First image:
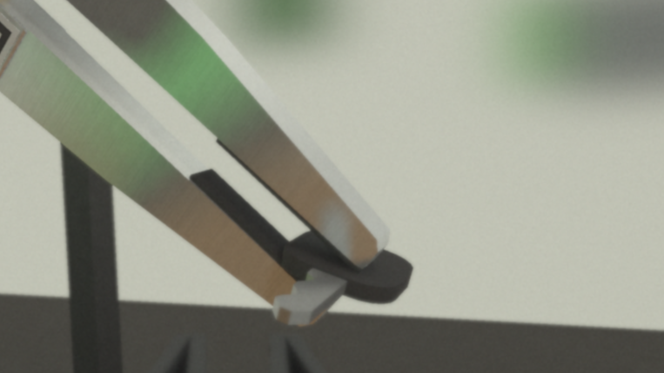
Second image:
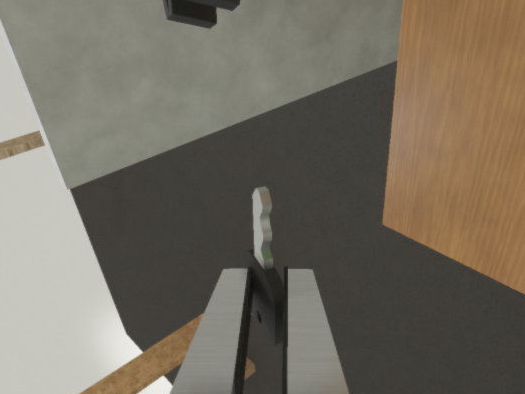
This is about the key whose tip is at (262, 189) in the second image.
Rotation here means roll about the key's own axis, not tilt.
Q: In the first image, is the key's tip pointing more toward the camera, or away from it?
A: Toward
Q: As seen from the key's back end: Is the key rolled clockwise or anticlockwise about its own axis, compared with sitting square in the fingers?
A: Clockwise
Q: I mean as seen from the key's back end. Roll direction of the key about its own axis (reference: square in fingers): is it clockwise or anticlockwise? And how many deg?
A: Clockwise, 24.3°
